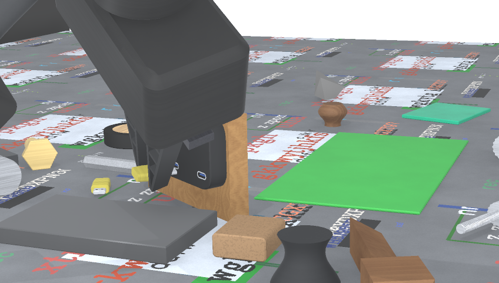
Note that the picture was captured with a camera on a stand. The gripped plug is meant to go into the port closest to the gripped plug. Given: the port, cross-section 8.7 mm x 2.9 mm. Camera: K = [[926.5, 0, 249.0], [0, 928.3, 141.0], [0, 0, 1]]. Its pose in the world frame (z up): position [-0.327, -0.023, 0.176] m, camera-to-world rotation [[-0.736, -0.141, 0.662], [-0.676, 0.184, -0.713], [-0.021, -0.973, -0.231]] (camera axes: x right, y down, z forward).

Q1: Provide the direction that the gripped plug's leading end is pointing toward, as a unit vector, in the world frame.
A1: [-0.33, -0.94, -0.03]

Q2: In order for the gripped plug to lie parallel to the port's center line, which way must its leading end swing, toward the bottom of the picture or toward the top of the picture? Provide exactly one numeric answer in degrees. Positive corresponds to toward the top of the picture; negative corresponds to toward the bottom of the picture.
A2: 4

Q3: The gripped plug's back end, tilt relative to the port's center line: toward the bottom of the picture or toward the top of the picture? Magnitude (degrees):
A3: Up, 4°

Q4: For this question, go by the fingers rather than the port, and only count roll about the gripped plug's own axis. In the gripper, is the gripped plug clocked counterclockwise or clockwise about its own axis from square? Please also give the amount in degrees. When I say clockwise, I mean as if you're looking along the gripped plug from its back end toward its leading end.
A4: Unclear from this view: somewhere between 6° counterclockwise and 41° counterclockwise. I'd look again from closer, or from another side.

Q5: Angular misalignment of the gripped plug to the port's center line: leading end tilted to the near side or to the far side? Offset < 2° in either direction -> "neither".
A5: Near side

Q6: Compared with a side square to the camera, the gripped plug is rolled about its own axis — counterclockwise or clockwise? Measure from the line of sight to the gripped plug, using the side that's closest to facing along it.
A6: Clockwise

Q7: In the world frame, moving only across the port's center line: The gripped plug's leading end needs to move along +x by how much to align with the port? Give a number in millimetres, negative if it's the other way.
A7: 2

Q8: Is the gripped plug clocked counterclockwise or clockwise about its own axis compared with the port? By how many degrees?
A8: Hard to tell from this view: somewhere between 23° clockwise and 12° counterclockwise. A closer look or another angle would help.

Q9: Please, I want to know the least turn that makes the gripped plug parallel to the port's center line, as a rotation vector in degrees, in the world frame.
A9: [-2, 0, 7]

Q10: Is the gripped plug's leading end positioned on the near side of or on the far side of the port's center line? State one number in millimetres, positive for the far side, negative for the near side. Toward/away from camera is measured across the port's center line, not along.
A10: -1
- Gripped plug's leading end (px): (174, 169)
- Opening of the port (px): (174, 165)
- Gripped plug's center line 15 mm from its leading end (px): (152, 172)
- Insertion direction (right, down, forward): [0.82, -0.15, 0.56]
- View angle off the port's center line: 61°
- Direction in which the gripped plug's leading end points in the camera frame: [0.88, -0.10, 0.46]
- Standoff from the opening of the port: 1 mm
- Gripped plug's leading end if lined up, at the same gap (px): (172, 165)
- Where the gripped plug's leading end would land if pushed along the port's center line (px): (176, 169)
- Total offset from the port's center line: 3 mm
